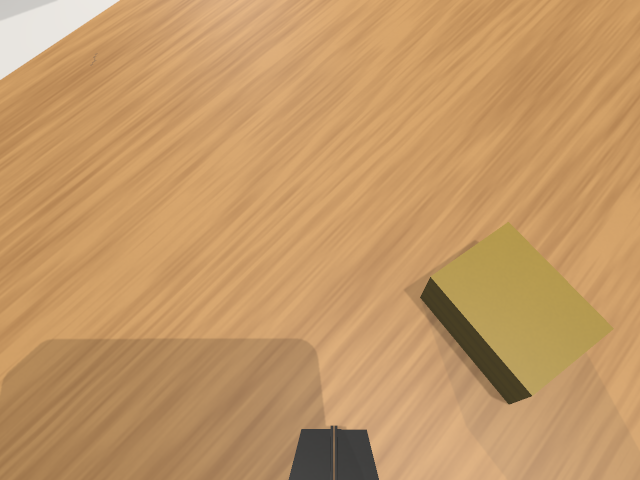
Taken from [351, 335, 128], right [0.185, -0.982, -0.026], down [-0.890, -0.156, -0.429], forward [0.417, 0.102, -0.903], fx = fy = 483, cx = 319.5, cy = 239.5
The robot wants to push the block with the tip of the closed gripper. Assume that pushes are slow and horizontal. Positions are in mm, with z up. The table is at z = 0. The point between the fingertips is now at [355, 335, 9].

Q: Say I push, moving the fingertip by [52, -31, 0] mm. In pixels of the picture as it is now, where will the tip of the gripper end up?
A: [483, 264]

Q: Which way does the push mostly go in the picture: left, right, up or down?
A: up

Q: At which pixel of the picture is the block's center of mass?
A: [508, 311]

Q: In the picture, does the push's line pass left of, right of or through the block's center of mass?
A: Left of it

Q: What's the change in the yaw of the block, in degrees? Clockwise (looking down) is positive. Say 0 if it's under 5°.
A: 31
